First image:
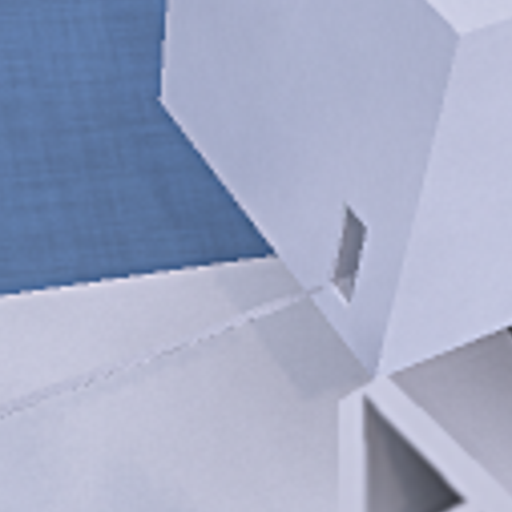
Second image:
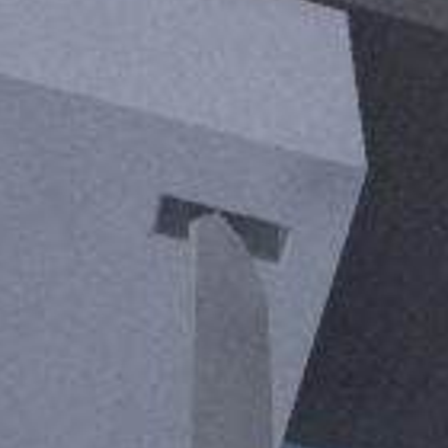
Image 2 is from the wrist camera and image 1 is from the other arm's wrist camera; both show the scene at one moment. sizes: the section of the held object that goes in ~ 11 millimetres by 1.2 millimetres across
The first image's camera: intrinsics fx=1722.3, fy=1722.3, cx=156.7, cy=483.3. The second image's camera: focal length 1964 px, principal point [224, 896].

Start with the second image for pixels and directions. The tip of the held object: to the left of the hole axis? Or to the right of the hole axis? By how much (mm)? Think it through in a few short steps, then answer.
Tip at [228, 228], hole at [221, 231]
Gap along the axis ≈ 6.4 mm
Pushed straight in, it lands at [228, 202]
Its miss has a component of 6.7 px to the right
Scale that way ≈ 9.37 px/mm
Offset = 6.7 / 9.37 = 0.7 mm
Answer: 0.7 mm right
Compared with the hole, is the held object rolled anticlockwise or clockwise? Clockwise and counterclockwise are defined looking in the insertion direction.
clockwise
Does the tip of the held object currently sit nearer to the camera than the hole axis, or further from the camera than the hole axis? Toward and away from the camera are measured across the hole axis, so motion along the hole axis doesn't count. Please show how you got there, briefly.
The second image: tip at [228, 228], hole at [221, 231]
The first image: tip at [316, 290], hole at [346, 256]
Let g be the gap along the axis, d the offset away from the second image's camera, and s the offset to the right in the second image
s ≈ 0.7 mm
In the second image it looks -0.4 mm out along the axis: 0.4 g + 0.92 d = -0.4
In the first image it looks 4.8 mm out along the axis: 0.89 g + 0.35 d + 0.28 s = 4.8
Solving: g = 6.4 mm, d = -3.2 mm
Answer: nearer
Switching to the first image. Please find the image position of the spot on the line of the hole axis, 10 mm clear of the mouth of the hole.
[277, 282]
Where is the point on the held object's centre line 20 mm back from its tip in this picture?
[174, 344]
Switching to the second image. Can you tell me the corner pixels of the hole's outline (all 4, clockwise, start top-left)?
[162, 196], [290, 229], [279, 266], [153, 234]
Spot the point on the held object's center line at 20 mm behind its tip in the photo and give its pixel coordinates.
[229, 315]
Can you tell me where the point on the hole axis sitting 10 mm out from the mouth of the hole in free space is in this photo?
[221, 272]
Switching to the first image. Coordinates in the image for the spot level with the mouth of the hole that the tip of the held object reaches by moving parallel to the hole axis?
[360, 273]
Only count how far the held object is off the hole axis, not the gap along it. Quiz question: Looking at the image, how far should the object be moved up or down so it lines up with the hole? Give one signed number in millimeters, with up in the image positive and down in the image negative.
+2.6 mm
